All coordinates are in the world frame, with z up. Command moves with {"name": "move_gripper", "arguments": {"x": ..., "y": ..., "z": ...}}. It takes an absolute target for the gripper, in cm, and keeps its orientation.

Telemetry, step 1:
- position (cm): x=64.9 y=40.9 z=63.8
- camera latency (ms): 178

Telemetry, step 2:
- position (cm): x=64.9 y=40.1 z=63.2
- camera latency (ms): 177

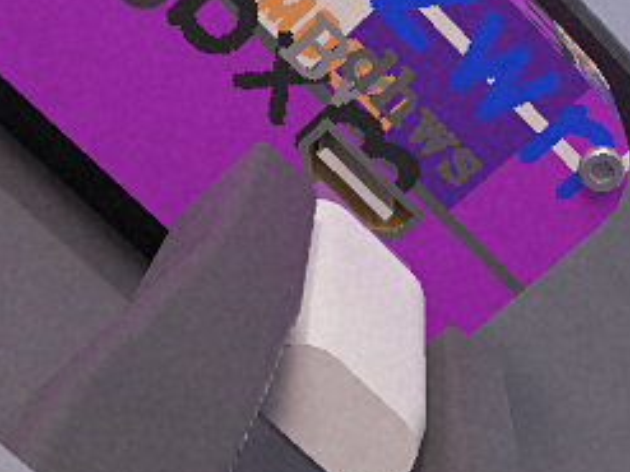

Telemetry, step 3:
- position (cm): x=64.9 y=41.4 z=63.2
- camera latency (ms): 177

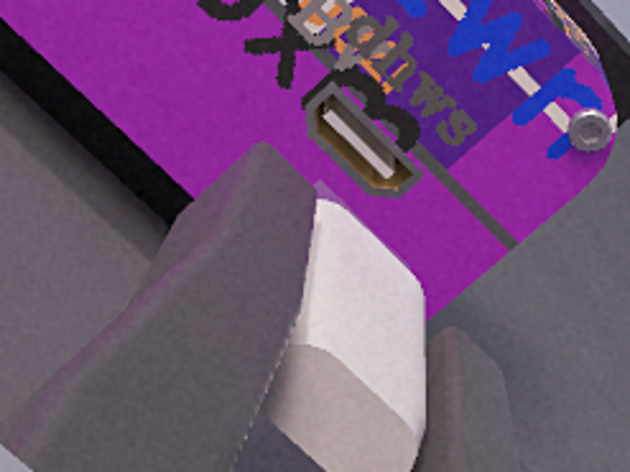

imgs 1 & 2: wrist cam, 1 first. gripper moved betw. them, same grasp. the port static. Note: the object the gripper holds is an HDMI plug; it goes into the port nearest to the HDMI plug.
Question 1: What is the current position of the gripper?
x=64.9 y=41.4 z=63.2
